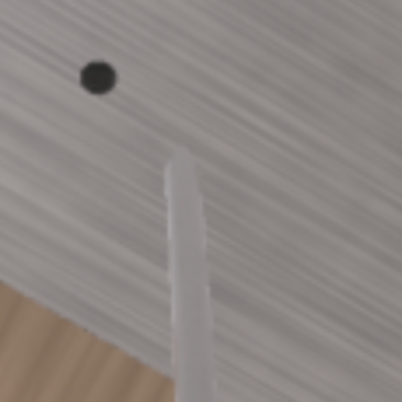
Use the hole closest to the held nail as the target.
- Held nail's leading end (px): (181, 147)
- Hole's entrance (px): (98, 78)
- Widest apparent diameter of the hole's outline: 38 px
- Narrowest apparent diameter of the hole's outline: 34 px
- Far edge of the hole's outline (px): (98, 95)
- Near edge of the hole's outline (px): (98, 60)
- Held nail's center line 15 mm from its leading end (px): (188, 270)
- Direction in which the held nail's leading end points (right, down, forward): [0.00, -0.28, 0.96]
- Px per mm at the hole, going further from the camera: 13.4
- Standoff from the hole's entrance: 1.10 cm
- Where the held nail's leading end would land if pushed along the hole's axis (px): (177, 72)
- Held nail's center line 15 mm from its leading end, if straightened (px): (188, 270)
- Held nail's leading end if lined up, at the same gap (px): (95, 152)
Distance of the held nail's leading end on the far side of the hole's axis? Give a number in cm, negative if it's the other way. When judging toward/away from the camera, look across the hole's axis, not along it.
-0.03
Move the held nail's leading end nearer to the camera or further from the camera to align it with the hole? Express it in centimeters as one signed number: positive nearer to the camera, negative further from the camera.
-0.03
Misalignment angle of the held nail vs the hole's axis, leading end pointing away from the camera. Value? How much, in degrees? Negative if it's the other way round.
0
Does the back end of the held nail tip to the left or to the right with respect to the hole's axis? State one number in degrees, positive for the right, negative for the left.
0
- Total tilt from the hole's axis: 0°
